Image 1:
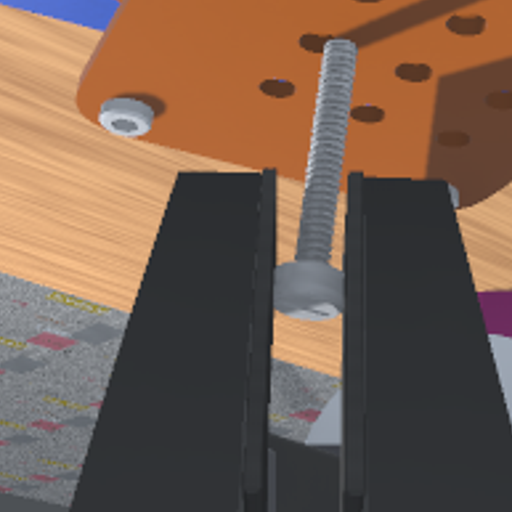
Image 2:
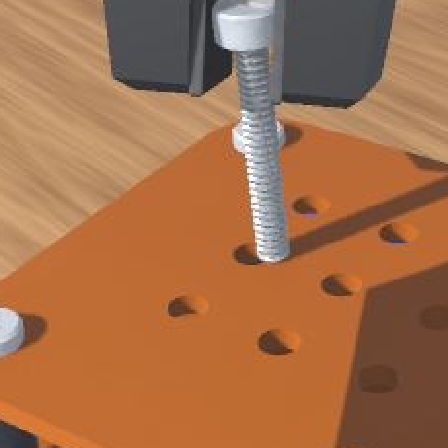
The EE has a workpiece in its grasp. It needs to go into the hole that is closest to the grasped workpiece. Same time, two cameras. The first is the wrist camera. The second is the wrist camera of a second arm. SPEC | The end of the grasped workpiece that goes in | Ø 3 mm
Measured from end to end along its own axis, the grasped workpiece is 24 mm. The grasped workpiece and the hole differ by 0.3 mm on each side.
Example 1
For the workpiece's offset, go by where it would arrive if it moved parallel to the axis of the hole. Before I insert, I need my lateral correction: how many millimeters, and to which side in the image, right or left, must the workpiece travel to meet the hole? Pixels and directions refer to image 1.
2.0 mm, left
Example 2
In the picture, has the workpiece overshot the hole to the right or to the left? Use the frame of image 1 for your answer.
It has overshot to the right.
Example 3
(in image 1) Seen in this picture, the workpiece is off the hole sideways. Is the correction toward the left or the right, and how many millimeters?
Toward the left, 2.0 mm
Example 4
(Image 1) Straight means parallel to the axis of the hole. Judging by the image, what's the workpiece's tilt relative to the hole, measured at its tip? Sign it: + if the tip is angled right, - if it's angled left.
2°
